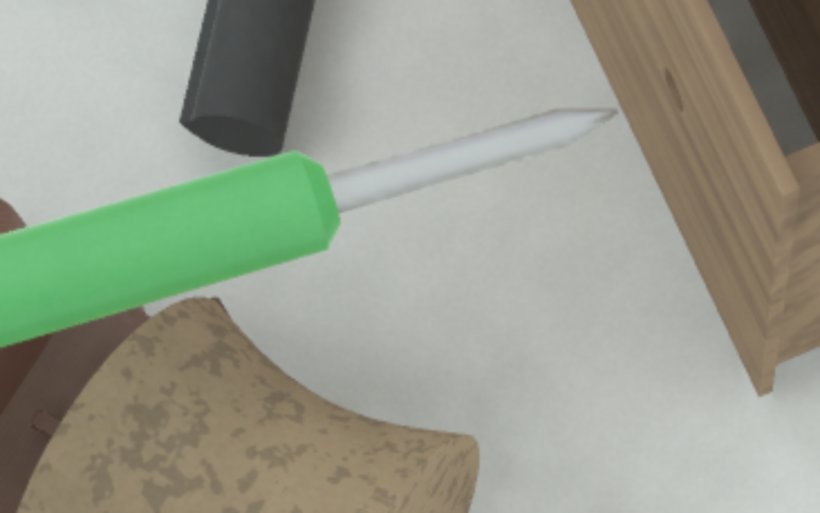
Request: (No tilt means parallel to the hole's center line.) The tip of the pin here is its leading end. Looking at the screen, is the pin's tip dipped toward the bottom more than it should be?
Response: Yes
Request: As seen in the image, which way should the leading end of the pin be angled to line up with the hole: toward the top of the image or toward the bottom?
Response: top
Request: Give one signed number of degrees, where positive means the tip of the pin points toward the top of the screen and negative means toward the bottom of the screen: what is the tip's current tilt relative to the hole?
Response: -6
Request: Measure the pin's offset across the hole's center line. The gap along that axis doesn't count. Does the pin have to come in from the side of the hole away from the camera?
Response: No
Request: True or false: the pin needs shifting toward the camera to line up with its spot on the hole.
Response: False
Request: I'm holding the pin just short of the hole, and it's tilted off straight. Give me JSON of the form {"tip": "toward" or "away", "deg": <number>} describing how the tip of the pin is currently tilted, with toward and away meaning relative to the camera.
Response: {"tip": "away", "deg": 4}
